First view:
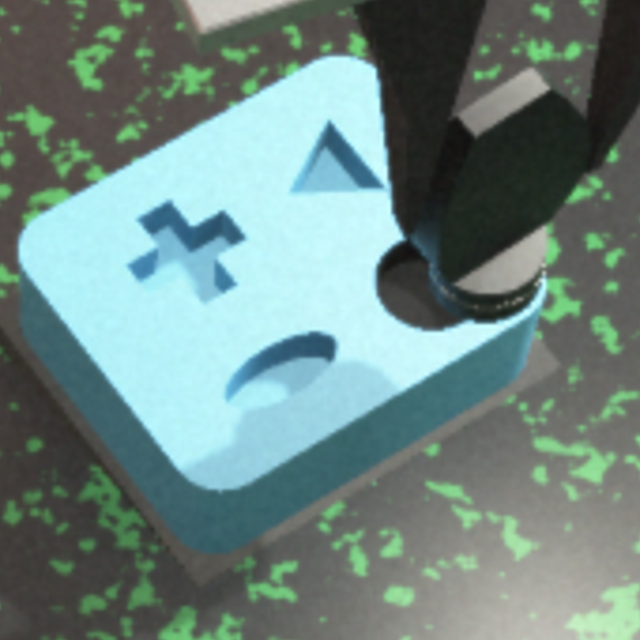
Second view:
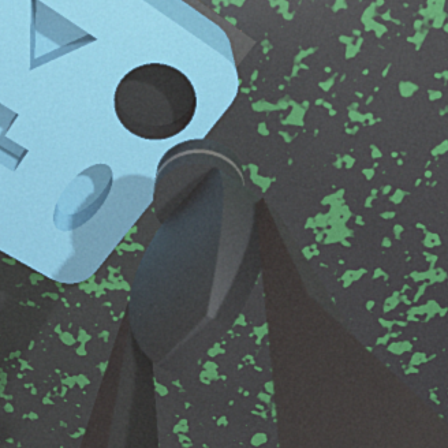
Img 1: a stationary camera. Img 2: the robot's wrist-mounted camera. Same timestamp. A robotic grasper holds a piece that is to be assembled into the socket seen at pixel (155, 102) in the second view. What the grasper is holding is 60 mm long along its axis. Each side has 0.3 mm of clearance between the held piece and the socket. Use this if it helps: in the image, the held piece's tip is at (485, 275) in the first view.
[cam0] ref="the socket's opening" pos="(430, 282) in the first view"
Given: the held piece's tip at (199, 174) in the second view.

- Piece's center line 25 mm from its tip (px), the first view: (492, 207)
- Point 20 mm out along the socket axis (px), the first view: (441, 226)
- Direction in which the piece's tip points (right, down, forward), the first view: [0.04, 0.34, 0.94]
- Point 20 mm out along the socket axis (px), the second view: (154, 133)
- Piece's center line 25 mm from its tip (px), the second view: (197, 234)
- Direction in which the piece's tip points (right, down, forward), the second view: [0.07, -0.53, 0.84]
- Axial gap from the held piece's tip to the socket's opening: 23.7 mm
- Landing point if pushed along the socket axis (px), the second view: (196, 135)
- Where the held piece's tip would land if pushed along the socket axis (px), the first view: (469, 340)
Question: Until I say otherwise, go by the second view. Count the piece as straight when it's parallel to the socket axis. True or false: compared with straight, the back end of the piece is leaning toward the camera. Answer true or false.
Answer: false
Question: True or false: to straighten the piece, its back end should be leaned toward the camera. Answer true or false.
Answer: true
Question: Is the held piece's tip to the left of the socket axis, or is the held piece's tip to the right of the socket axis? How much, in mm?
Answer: 11.1 mm right
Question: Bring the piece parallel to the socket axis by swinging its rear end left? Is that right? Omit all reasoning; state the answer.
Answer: No
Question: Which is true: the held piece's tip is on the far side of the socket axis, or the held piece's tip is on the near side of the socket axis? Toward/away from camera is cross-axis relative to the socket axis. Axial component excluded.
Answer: Far side
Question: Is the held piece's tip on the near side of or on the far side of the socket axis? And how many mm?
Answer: 10.2 mm to the far side
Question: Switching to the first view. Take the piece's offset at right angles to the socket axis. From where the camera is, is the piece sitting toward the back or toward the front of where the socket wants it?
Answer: front
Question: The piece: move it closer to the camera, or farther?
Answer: Farther
